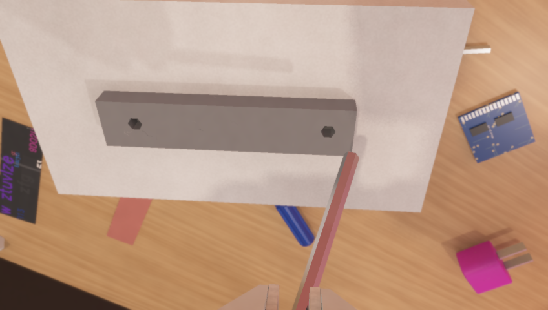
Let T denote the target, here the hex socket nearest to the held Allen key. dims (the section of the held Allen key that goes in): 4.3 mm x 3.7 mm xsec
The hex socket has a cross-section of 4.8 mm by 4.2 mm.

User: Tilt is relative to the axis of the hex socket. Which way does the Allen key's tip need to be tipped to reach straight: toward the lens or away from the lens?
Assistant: Away from the lens, by 22.4°.

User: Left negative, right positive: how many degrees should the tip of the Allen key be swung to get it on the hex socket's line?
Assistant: -20.2°

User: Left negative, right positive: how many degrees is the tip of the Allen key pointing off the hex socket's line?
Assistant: 20.2°

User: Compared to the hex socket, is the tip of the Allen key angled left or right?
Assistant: Right.

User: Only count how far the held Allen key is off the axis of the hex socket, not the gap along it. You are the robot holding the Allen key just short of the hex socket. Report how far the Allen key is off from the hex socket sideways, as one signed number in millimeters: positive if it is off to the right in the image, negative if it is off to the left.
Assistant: +6.4 mm

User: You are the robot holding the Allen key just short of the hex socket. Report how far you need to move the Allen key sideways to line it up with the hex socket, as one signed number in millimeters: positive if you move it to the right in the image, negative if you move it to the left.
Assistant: -6.4 mm

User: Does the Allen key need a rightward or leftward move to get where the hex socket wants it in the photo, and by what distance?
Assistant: Leftward, 6.4 mm

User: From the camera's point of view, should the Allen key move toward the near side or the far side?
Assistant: Toward the far side.

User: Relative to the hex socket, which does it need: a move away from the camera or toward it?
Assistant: away

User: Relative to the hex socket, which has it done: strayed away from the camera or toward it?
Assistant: toward
